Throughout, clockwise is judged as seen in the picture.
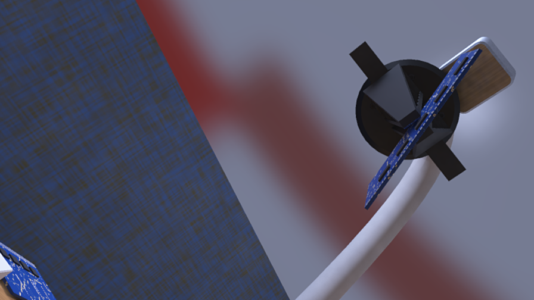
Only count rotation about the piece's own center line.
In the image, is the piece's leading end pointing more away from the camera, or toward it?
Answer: toward
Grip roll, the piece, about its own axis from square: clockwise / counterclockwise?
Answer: counterclockwise
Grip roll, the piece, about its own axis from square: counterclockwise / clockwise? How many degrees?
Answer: counterclockwise, 19.0°
